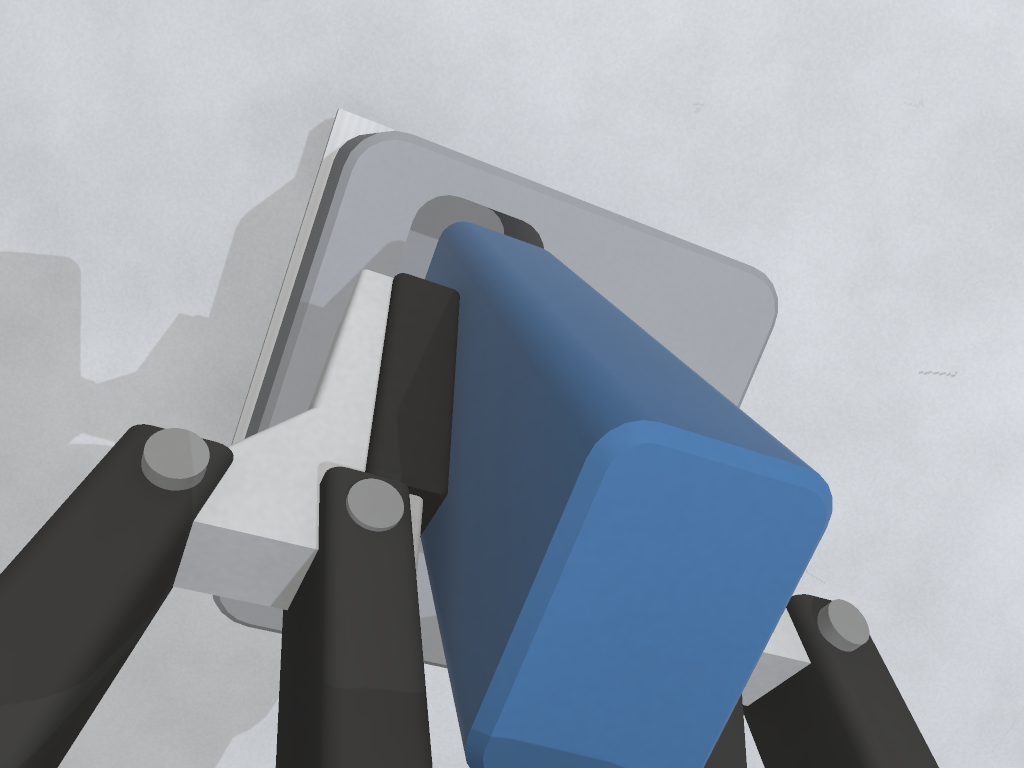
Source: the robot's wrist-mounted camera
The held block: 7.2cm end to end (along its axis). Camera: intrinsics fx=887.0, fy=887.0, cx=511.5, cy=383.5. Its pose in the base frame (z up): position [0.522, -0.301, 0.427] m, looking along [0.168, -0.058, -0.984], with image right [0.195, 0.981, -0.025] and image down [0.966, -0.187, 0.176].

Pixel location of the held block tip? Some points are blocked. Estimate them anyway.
(472,325)

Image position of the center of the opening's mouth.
(458,303)

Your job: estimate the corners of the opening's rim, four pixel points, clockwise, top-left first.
(425,184), (554,232), (488,412), (360,374)

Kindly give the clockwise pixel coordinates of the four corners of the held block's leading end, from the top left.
(451,222), (554,259), (491,419), (391,390)

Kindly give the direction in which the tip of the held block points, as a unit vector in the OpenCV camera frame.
[-0.20, -0.33, 0.92]

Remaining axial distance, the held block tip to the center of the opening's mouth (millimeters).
Hard to tell when looking along the axis: about 14 to 29 mm. A side view would help.

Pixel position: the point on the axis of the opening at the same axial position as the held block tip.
(481,329)

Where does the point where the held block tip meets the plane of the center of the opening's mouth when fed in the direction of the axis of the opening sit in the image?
(449,300)

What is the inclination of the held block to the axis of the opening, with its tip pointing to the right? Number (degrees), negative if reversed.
+1

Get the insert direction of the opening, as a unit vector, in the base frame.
[-0.13, -0.22, -0.97]

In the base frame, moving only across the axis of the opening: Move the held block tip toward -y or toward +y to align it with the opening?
+y

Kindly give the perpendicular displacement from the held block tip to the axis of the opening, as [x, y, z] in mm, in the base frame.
[0.8, 1.1, -0.4]

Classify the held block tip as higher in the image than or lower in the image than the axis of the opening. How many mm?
higher, 1 mm

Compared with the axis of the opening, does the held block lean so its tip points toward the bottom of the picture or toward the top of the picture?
up
